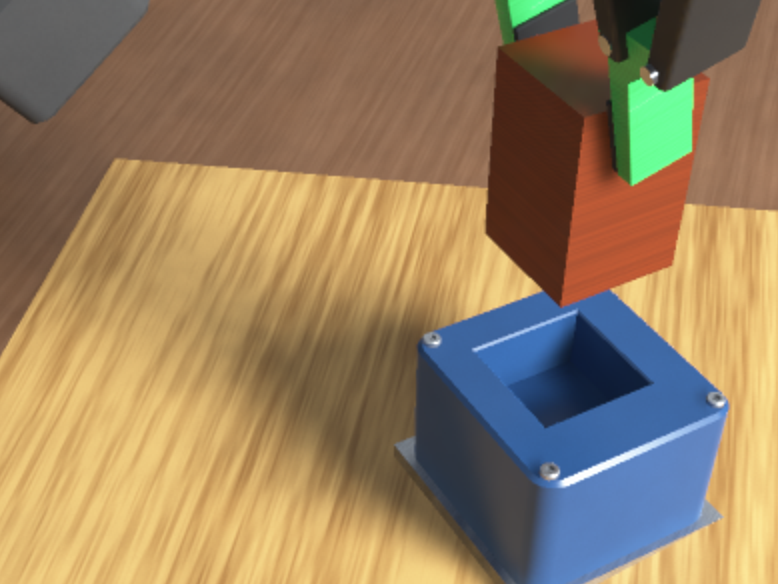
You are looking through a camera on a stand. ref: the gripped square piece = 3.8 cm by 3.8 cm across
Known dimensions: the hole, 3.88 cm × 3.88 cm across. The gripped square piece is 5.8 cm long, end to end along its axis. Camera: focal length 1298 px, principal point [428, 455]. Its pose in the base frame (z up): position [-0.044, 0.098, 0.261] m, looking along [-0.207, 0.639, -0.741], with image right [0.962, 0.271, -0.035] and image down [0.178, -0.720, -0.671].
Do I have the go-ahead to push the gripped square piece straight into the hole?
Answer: Yes. It's lined up and straight, so push it straight in.
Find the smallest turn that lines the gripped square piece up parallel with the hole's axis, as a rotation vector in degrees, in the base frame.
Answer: [0, 0, 0]
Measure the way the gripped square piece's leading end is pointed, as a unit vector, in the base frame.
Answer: [-0.05, -0.05, -1.00]
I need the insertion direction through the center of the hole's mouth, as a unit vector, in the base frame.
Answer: [-0.05, -0.05, -1.00]
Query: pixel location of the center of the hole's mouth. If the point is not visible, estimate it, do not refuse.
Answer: [562, 366]
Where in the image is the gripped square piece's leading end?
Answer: [577, 249]
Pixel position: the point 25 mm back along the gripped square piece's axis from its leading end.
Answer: [587, 173]
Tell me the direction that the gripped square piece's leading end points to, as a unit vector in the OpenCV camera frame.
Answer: [-0.03, 0.69, 0.72]
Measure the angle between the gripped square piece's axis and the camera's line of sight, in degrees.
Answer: 54
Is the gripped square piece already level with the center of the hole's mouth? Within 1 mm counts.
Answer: no
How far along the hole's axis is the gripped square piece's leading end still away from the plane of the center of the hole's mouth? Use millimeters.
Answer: 44 mm
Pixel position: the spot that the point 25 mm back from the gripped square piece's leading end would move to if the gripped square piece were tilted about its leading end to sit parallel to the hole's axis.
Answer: [587, 173]
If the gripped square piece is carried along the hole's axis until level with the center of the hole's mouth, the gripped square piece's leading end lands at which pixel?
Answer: [561, 365]
